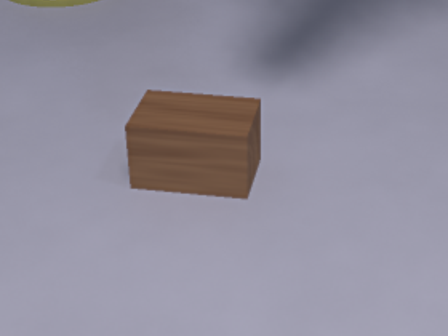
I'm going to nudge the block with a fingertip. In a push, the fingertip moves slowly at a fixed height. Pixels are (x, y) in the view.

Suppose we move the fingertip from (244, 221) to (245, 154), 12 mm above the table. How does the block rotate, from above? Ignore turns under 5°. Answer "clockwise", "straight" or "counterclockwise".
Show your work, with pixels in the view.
In the view, it goes mostly up.
The center of mass is at (196, 143).
The push's line passes right of the center of mass.
Pushing up, right of the center of mass, turns it counterclockwise.
Answer: counterclockwise
